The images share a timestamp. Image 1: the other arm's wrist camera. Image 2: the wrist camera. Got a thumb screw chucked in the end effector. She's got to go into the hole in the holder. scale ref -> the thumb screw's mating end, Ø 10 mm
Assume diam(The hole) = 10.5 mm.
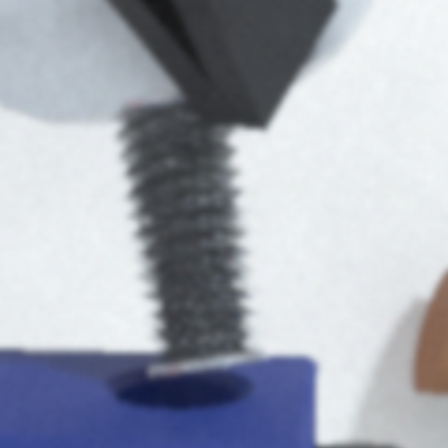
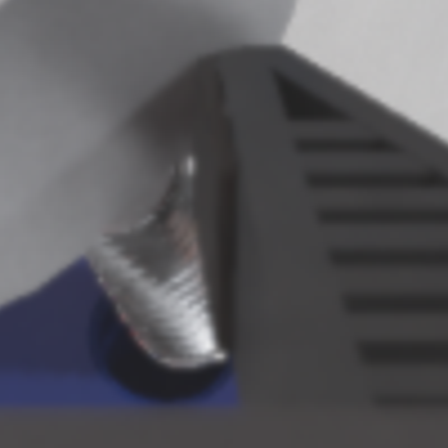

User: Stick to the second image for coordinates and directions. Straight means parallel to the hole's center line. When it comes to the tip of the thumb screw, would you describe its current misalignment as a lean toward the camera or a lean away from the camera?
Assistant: Toward
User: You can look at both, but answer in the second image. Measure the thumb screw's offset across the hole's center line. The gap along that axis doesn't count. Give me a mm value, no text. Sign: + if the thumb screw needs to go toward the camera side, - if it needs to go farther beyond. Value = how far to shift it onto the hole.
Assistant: 1.5
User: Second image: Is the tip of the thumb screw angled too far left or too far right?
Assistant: Too far right
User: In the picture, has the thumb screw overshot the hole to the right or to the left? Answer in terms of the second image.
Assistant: It has overshot to the right.
